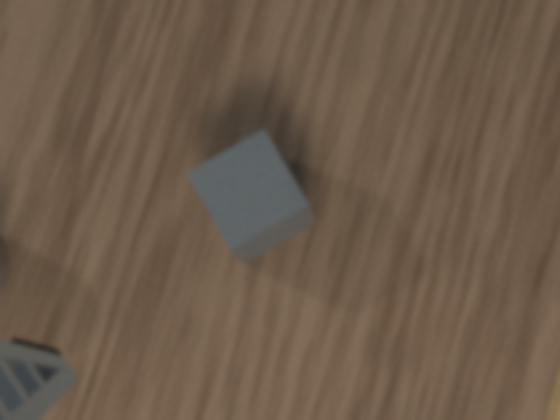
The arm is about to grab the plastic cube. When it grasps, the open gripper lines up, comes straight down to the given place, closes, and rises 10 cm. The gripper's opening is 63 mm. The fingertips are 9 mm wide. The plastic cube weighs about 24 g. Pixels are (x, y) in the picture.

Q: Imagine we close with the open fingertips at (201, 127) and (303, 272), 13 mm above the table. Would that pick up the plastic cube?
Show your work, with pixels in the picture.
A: Way in: clear.
The fingers overlap it by 17 mm from their tips.
Width at the pads: 30 mm
Once gripped, the pads press on it head-on.
Weight: about 24 g
Center of mass: (253, 199), 1 mm horizontally from the middle of where it's gripped
The pads can hold that.
Answer: Yes.
